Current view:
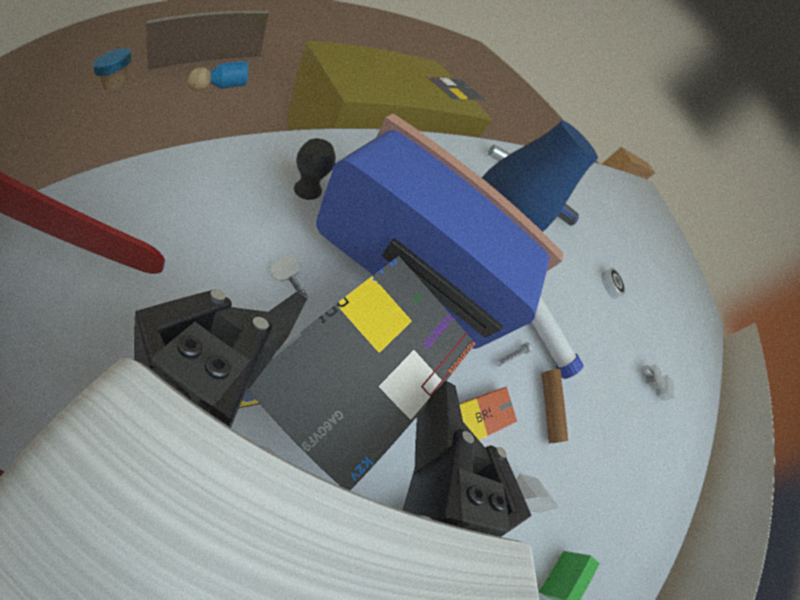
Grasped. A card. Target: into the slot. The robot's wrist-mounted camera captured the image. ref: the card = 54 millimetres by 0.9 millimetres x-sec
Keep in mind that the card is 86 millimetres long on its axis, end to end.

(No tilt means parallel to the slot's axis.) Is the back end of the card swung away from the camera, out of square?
No
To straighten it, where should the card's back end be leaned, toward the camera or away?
It should be leaned away from the camera.
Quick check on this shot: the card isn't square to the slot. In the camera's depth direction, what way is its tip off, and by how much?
Away from the camera, 2°
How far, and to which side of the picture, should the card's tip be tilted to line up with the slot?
11° to the left
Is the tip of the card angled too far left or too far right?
Too far right
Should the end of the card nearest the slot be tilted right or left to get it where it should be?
left
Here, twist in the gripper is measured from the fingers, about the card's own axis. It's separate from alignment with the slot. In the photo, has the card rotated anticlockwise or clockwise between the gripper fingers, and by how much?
It has rotated 2° clockwise between the fingers.
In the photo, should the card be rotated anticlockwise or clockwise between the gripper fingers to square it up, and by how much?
It should be rotated 2° anticlockwise between the fingers.
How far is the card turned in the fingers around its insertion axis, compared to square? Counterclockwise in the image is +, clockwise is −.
-2°
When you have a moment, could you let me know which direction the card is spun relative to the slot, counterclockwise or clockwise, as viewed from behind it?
Clockwise
